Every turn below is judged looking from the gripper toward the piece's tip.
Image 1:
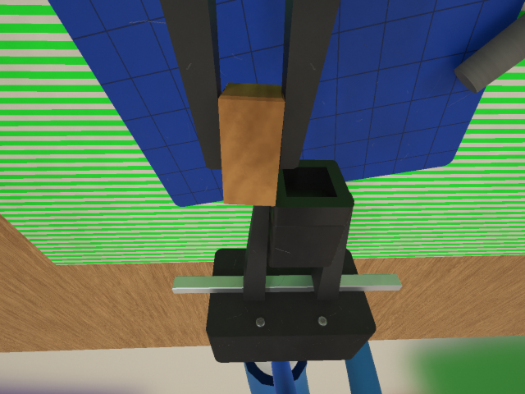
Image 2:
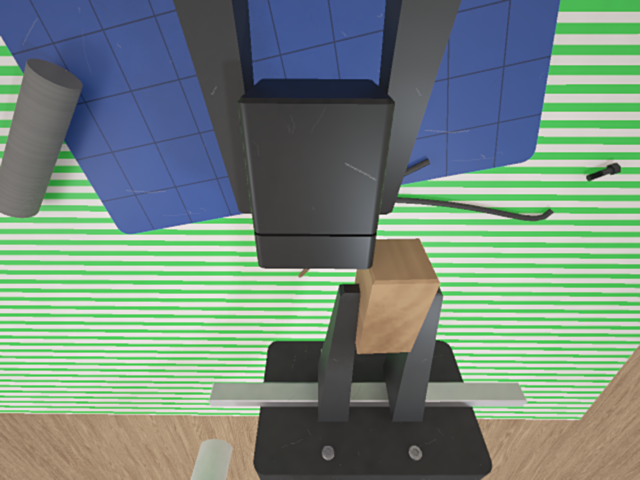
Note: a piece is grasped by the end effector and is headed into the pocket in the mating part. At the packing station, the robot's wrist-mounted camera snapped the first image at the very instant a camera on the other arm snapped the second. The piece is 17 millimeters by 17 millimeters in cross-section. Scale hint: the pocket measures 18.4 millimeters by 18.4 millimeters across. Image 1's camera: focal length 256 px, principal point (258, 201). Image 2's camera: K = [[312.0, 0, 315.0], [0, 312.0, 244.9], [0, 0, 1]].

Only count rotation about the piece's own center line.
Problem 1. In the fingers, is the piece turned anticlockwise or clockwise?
clockwise
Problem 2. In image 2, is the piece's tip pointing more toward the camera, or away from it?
toward
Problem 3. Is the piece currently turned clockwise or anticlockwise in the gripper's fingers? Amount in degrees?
clockwise, 3 degrees
